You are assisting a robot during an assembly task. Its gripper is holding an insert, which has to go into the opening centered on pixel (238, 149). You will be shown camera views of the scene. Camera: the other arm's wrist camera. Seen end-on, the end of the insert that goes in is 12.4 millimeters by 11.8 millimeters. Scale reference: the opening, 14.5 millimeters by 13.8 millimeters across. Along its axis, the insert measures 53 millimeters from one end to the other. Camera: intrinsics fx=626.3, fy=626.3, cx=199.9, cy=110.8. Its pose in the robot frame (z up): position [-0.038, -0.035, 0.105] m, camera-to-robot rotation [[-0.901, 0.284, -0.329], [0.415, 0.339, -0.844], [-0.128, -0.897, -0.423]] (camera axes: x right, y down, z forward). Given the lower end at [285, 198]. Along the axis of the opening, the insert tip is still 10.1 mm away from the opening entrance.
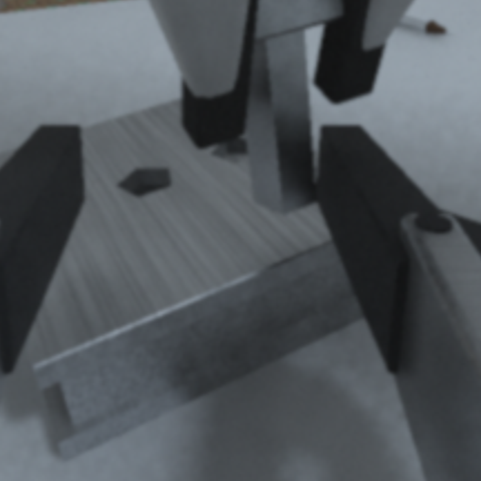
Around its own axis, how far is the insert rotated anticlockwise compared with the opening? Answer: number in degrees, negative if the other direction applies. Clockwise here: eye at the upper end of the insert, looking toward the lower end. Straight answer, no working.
0
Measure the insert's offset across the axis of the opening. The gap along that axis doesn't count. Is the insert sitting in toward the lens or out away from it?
in
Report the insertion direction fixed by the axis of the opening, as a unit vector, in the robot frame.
[0.00, 0.00, -1.00]
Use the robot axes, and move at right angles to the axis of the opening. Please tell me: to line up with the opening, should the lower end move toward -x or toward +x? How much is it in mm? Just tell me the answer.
9 mm -x
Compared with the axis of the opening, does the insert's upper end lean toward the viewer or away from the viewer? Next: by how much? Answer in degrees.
2° away
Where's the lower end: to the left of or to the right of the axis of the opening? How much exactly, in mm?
10 mm right
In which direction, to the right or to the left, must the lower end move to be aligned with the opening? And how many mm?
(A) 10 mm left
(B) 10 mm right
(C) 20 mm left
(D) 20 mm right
A
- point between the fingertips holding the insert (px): [280, 108]
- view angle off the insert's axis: 59°
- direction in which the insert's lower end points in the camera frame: [0.13, 0.91, 0.38]
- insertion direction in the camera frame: [0.13, 0.90, 0.42]
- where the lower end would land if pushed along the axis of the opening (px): [289, 239]
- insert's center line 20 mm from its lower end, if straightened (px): [278, 108]
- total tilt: 2°
